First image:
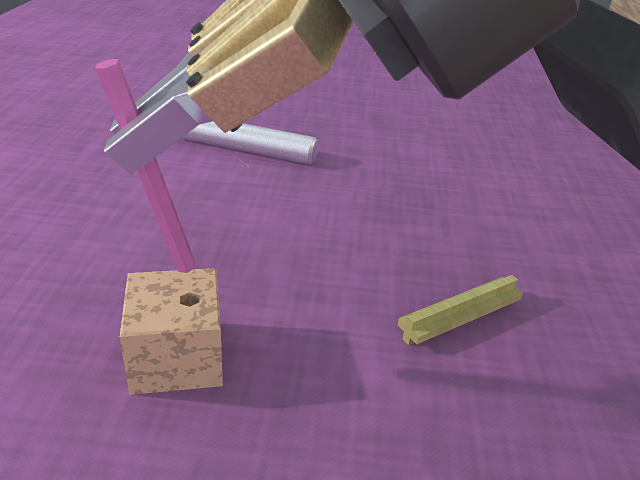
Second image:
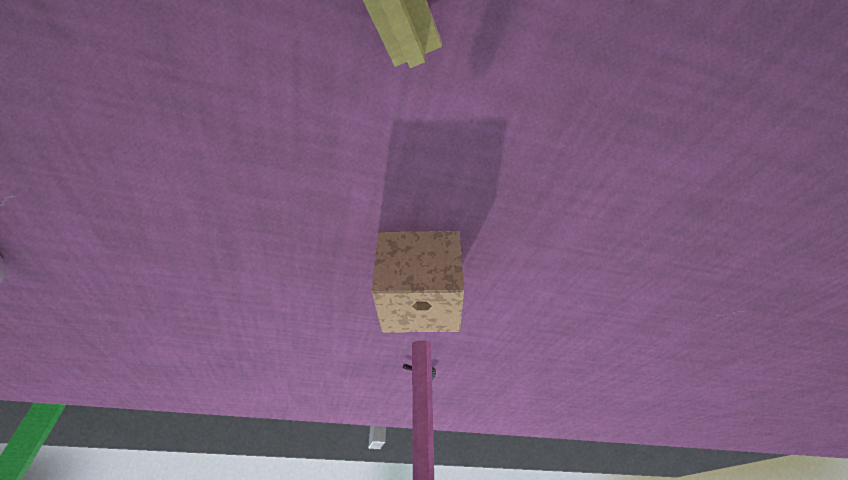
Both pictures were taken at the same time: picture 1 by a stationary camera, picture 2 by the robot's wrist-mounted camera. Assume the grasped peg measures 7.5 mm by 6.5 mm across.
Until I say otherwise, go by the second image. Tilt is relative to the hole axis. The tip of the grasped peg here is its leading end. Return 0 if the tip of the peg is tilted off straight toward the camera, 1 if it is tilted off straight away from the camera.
0

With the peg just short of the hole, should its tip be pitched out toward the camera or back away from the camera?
Back away from the camera

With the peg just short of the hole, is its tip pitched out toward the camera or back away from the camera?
Out toward the camera
